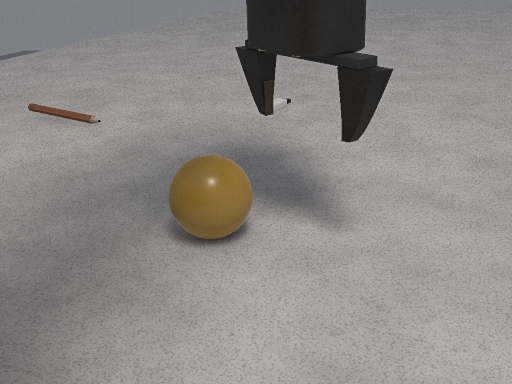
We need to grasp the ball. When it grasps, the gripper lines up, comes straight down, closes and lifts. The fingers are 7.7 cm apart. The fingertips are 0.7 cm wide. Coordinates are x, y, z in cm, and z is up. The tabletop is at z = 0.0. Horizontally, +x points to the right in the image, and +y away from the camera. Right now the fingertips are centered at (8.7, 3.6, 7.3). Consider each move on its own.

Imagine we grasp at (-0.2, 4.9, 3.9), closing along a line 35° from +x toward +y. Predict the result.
A finger catches its edge, and pushes it aside.

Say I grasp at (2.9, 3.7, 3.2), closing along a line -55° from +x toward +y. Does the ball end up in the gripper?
Yes

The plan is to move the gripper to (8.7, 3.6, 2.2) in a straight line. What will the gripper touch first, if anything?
Nothing

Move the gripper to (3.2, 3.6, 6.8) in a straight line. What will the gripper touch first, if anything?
Nothing
